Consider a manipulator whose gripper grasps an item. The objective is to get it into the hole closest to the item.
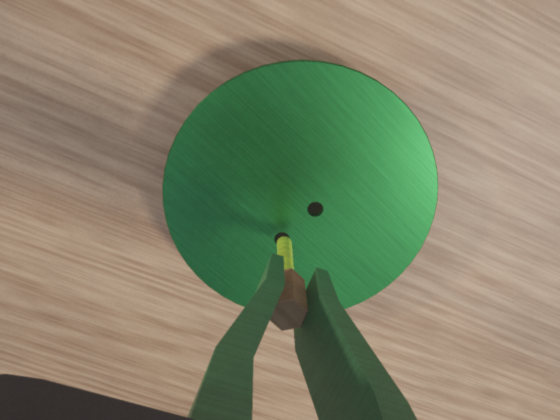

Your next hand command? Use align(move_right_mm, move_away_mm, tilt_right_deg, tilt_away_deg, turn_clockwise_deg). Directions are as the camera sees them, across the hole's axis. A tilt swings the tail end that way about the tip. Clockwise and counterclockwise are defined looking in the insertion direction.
align(-0.9, 2.5, 0, 0, 0)
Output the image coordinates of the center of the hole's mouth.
(282, 239)
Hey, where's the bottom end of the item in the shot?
(284, 243)
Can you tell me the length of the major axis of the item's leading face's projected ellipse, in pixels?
15 px
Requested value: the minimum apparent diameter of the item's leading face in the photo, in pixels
13 px
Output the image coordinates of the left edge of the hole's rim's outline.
(274, 239)
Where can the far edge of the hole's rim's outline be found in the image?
(282, 246)
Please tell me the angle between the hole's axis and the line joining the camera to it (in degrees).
26.7°
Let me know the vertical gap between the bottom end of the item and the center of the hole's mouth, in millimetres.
9 mm
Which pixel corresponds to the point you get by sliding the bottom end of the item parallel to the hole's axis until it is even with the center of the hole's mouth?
(283, 234)
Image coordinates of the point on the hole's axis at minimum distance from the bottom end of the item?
(282, 248)
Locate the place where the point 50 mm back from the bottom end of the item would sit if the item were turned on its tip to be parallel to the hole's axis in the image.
(287, 311)
